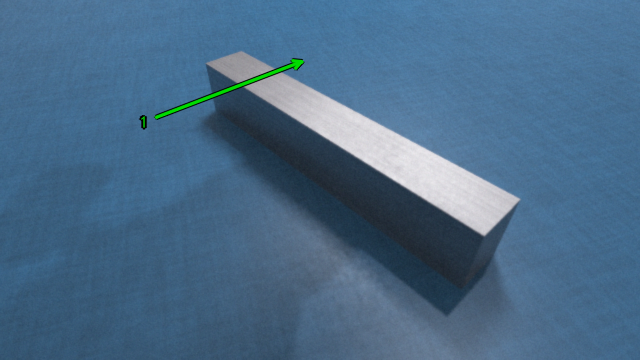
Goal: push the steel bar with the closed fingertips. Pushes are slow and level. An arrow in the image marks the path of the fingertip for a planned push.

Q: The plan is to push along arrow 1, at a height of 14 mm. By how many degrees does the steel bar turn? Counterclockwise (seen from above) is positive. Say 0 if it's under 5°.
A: -33
